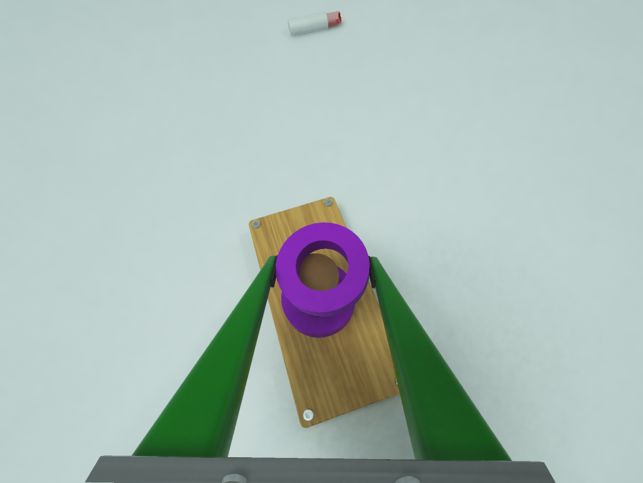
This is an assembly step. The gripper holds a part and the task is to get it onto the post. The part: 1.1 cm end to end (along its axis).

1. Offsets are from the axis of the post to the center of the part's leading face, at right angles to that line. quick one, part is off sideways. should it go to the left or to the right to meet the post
to the left

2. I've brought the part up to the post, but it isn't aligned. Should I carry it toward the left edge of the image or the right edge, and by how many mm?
The left edge, 5.0 mm

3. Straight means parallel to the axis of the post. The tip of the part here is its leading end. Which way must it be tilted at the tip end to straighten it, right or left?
left

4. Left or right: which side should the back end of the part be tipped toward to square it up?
Right

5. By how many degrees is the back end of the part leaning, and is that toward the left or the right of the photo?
4°, toward the left.

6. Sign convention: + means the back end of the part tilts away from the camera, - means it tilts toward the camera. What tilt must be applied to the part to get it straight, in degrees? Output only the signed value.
+3
